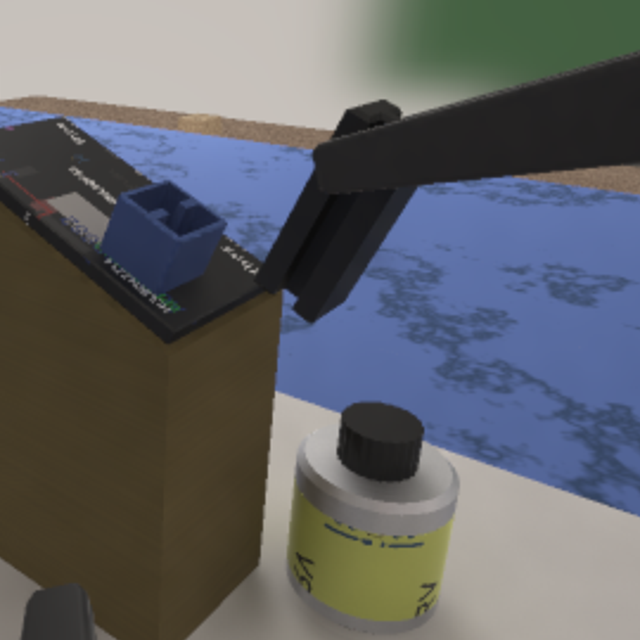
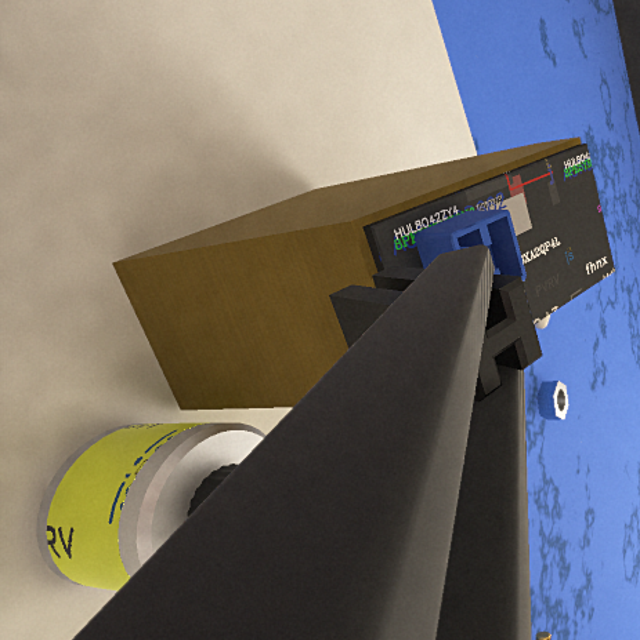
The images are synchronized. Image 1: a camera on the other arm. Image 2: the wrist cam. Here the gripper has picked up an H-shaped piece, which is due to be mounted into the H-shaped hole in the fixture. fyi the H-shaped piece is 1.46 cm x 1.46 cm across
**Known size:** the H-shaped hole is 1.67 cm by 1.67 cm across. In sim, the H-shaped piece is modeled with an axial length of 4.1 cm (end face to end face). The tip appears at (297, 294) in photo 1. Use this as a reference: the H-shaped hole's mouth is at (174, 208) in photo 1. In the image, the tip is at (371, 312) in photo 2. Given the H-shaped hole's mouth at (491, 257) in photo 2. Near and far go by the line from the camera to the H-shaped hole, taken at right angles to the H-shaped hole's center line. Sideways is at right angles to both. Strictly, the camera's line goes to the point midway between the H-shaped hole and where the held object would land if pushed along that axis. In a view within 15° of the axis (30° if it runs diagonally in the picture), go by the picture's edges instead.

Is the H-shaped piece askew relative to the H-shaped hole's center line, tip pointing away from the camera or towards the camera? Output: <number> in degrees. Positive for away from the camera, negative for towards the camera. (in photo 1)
0

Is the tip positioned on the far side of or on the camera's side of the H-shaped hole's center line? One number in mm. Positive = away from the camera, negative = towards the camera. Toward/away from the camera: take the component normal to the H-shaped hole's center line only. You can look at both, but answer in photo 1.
-15.0
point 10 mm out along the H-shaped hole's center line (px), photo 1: (190, 172)
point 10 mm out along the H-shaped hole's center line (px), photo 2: (519, 259)
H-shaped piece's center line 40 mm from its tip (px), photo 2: (499, 337)
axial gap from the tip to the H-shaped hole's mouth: 2.4 mm
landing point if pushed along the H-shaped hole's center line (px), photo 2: (365, 311)
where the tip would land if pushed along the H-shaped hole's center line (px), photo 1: (292, 302)

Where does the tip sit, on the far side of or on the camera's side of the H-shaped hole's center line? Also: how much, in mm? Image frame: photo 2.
camera's side, 32.2 mm

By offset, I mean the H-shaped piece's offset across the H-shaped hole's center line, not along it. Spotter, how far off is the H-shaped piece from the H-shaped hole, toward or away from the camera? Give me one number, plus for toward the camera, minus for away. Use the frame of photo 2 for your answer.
+32.2 mm
